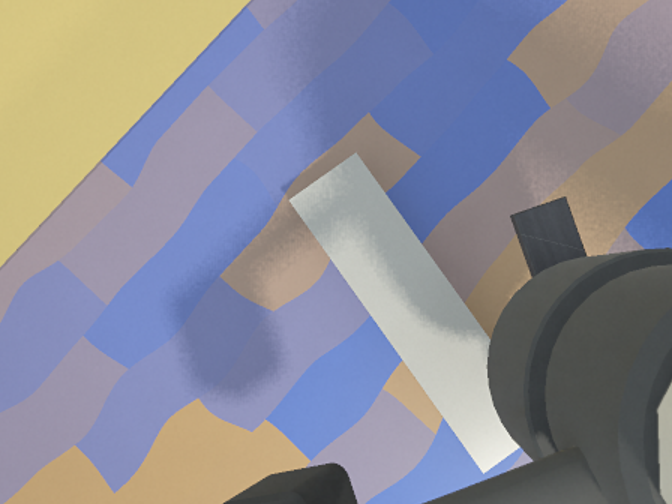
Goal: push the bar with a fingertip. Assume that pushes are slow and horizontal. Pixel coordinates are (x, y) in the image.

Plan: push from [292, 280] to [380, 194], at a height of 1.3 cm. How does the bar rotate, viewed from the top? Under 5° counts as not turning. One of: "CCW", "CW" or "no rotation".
CW
